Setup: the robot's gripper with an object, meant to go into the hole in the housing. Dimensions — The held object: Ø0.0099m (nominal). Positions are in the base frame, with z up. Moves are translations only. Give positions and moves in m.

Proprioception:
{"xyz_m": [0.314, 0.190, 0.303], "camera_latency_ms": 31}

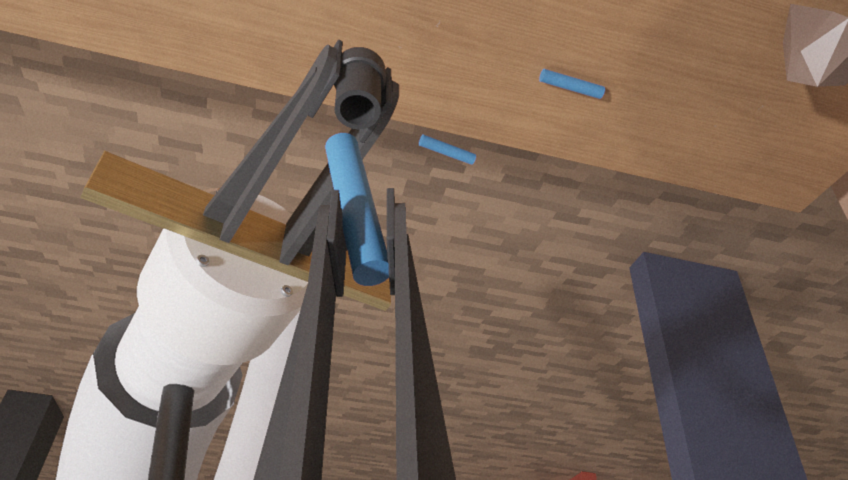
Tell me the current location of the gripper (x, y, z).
[0.314, 0.190, 0.303]
